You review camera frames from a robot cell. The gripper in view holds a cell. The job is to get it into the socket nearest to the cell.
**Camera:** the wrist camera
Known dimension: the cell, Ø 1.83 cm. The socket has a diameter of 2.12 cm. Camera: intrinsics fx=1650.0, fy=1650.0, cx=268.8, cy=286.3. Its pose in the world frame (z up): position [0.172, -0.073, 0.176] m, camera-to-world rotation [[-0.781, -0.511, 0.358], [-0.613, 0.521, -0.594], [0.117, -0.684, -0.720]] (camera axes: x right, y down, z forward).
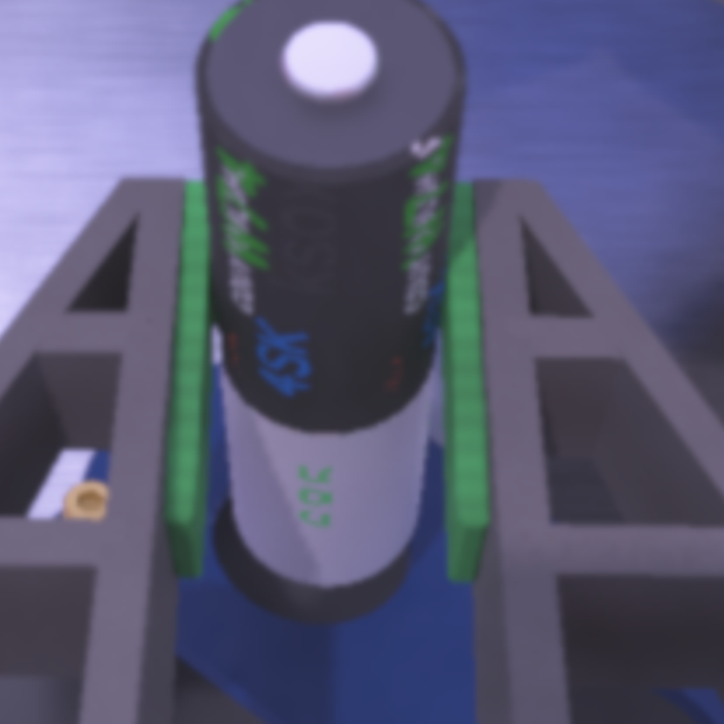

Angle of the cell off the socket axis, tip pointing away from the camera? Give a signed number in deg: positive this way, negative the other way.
12

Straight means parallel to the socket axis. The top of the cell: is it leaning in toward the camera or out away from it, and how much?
In toward the camera, 12 degrees

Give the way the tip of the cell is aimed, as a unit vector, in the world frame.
[0.00, -0.22, -0.97]

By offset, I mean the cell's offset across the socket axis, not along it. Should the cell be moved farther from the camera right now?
Yes

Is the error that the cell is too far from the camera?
No

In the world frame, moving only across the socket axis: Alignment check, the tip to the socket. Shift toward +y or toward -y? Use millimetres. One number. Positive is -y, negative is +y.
1.6

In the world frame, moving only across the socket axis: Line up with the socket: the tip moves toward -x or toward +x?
+x

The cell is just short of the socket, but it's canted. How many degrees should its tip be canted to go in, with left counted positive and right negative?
+6°

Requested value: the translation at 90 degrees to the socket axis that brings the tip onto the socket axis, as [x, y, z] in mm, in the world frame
[1.4, -1.6, 0.0]

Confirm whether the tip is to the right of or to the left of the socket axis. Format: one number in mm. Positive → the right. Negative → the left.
0.5
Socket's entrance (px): (312, 536)
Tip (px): (326, 501)
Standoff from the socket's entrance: 9.3 mm
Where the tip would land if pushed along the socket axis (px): (313, 553)
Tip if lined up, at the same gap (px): (324, 483)
